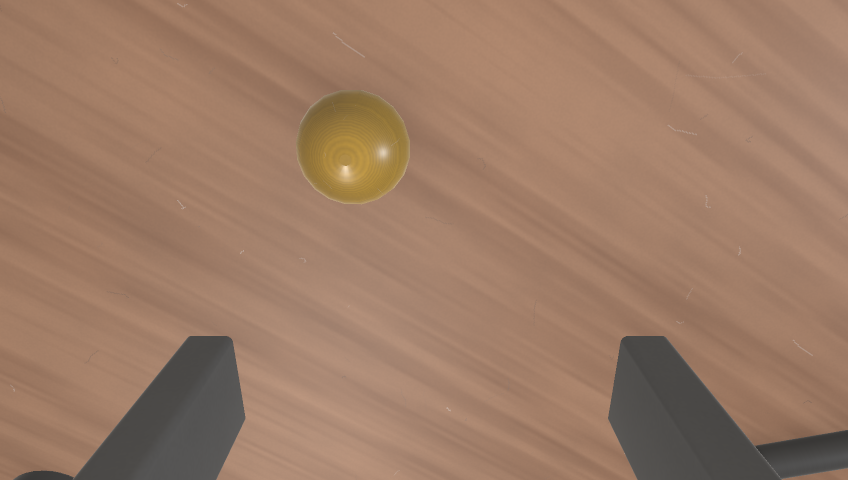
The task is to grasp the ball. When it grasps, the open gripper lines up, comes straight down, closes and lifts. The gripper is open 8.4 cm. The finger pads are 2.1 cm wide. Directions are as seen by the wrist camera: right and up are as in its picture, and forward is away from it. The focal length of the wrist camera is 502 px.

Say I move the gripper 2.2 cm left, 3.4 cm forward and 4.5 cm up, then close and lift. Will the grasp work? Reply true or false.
true

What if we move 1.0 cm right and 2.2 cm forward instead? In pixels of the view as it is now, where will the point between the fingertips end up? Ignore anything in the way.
(462, 356)

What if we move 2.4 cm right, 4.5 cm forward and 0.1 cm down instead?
(502, 341)

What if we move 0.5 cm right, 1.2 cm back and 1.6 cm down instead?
(450, 475)

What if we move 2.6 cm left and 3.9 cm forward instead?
(340, 343)

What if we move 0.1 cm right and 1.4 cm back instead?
(431, 399)

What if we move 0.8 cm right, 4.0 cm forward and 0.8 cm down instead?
(452, 370)

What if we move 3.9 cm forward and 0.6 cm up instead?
(425, 322)

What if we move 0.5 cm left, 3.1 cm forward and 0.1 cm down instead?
(408, 354)
